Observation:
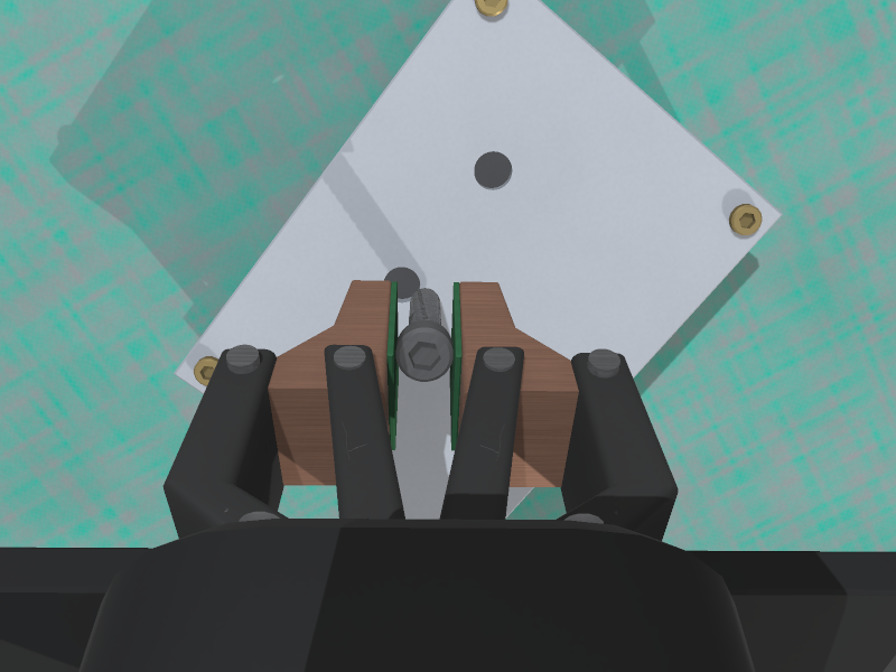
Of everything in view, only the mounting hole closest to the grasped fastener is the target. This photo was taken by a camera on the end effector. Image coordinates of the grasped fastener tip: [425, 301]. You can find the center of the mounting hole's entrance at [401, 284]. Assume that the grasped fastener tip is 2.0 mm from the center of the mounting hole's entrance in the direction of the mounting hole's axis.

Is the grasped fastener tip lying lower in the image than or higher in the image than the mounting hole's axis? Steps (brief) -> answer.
Leading end at [425, 301], mounting hole at [401, 284]
Gap along the axis ≈ 2.0 mm
Pushed straight in, it lands at [425, 299]
Its miss has a component of 14.5 px toward the bottom of the picture
Scale that way ≈ 4.85 px/mm
Offset = 14.5 / 4.85 = 3.0 mm
=> lower
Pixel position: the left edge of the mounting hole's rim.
[383, 285]
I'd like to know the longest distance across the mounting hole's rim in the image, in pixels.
37
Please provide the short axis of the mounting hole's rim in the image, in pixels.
35
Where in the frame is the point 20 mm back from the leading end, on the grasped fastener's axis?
[424, 331]
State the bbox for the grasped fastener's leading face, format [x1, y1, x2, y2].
[410, 287, 439, 315]
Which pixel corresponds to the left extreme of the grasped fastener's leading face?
[410, 302]
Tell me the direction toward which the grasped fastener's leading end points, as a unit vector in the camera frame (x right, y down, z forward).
[-0.02, -0.30, 0.95]
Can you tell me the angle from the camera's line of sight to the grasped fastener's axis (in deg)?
15
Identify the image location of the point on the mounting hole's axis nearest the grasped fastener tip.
[401, 287]
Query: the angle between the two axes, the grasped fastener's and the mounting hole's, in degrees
0
